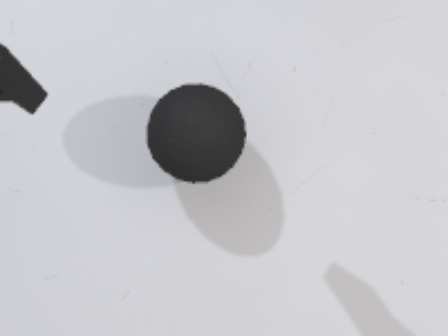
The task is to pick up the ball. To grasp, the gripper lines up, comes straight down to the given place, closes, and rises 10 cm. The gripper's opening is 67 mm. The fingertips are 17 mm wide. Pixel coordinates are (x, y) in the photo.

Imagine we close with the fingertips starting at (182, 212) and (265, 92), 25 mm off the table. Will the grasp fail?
No.
